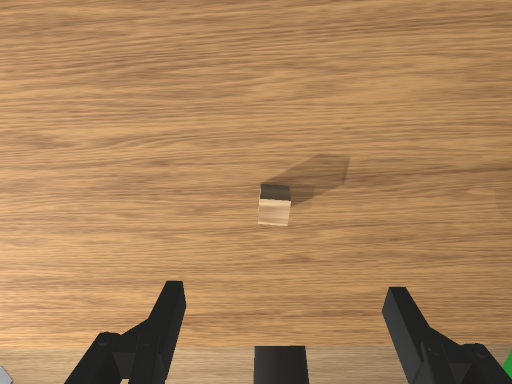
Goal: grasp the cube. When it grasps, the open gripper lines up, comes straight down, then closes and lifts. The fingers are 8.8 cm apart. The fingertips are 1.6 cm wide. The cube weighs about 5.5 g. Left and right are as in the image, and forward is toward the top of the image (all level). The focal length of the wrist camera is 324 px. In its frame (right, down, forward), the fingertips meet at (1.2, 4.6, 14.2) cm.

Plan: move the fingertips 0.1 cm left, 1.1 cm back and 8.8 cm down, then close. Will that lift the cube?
Yes.
